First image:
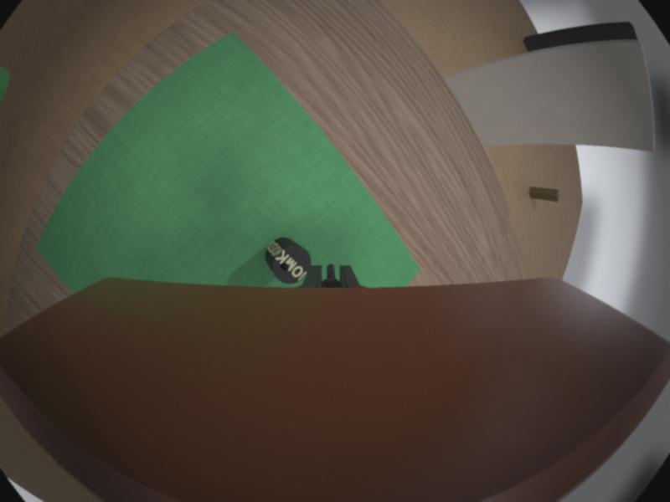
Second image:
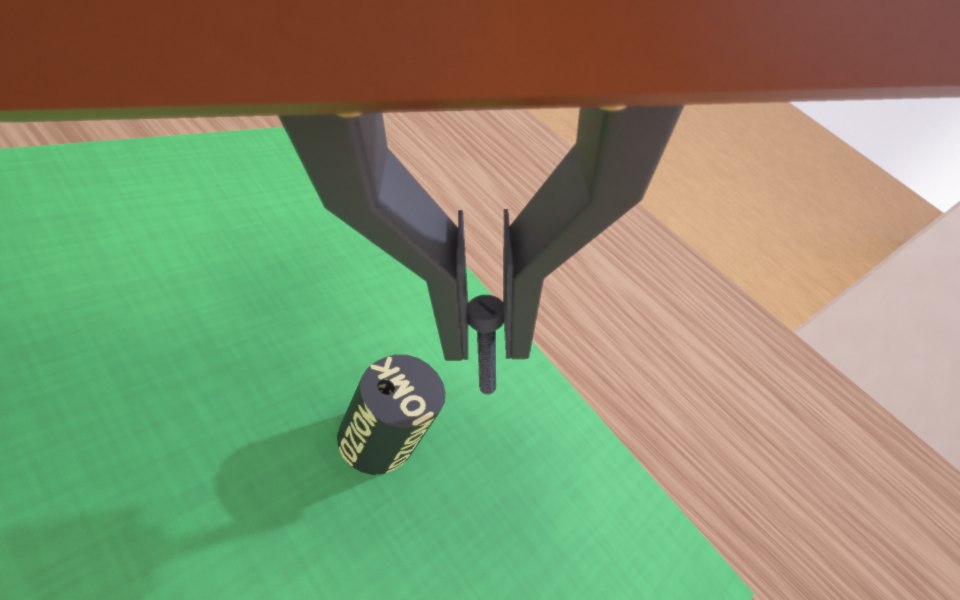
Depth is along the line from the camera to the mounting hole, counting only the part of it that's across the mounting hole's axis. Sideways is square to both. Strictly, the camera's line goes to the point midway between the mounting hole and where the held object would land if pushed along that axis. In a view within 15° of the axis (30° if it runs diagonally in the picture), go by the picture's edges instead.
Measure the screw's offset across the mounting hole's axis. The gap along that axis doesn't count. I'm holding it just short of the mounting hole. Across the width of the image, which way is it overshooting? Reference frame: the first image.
To the right.
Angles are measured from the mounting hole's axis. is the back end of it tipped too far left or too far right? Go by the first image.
left
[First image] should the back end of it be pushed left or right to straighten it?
right
